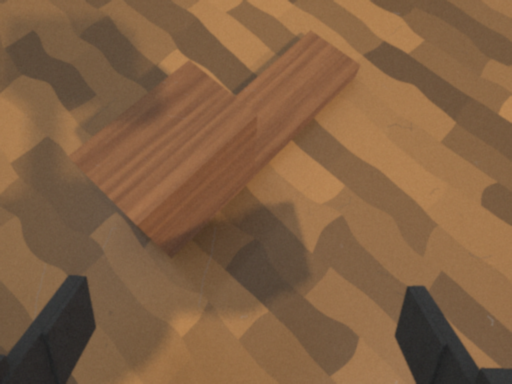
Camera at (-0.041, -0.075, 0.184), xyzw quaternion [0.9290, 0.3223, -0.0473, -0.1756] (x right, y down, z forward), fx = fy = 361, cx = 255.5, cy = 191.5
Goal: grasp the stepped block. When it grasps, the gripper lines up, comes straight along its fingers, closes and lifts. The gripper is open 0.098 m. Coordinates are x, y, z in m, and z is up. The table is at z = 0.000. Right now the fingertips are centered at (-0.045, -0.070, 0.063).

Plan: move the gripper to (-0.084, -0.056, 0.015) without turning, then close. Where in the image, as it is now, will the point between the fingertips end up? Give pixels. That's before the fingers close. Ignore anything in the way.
(199, 235)

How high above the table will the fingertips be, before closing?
0.015 m

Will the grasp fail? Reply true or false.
true

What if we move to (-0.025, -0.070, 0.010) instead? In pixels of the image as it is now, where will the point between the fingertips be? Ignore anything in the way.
(281, 342)

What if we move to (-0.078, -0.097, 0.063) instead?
(108, 309)
